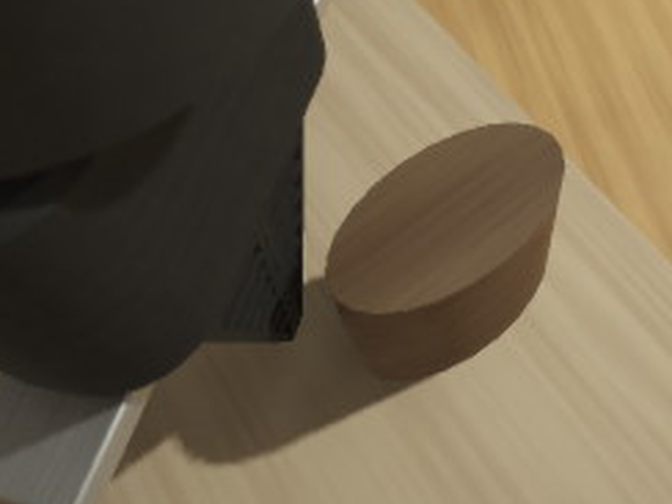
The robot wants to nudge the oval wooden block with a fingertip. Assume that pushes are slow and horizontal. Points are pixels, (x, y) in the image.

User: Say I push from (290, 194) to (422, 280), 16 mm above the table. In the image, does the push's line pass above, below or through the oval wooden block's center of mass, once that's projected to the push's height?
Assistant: Below it

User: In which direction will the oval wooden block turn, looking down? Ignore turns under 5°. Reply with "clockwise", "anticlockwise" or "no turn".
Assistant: anticlockwise
